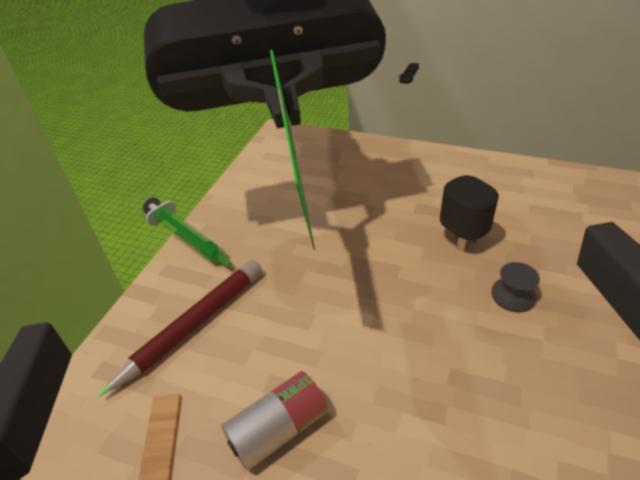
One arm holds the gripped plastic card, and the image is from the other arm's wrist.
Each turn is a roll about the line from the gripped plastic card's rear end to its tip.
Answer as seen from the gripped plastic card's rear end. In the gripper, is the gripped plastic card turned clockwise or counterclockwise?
clockwise
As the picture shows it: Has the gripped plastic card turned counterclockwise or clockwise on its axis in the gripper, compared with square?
counterclockwise
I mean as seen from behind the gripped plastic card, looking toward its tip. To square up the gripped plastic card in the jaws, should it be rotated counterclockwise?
yes
